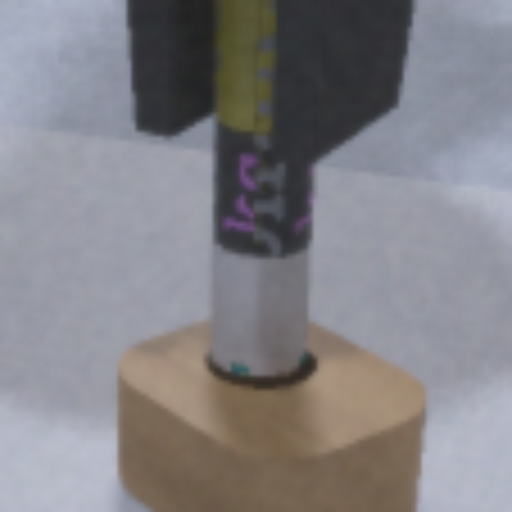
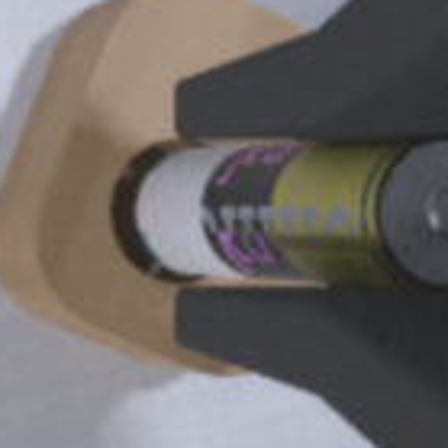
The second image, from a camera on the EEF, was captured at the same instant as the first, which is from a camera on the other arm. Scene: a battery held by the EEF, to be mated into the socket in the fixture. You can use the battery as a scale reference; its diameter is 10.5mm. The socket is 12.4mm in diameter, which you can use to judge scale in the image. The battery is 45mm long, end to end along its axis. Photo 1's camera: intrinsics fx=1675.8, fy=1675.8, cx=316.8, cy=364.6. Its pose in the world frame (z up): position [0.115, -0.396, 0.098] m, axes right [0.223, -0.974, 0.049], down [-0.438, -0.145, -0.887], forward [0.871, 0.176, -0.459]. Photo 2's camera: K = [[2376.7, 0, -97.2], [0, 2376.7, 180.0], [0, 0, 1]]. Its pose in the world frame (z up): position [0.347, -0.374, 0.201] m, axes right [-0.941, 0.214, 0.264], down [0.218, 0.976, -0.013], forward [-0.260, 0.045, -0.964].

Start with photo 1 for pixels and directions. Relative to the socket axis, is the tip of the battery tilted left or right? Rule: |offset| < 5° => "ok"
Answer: ok
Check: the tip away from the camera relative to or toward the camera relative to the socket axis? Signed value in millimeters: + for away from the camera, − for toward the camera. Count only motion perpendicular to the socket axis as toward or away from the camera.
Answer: -0.8
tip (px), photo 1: [257, 356]
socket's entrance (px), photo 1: [261, 362]
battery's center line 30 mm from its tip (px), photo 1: [266, 91]
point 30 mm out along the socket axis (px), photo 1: [271, 99]
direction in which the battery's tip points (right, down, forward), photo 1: [-0.05, 0.89, 0.46]
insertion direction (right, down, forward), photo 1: [-0.05, 0.89, 0.46]
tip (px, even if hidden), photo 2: [193, 211]
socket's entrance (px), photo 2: [179, 211]
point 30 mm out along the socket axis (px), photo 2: [335, 211]
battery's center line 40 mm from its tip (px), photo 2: [419, 212]
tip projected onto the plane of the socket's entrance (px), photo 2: [189, 211]
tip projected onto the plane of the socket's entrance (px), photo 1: [257, 365]
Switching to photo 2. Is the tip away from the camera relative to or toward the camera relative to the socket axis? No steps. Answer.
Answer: away
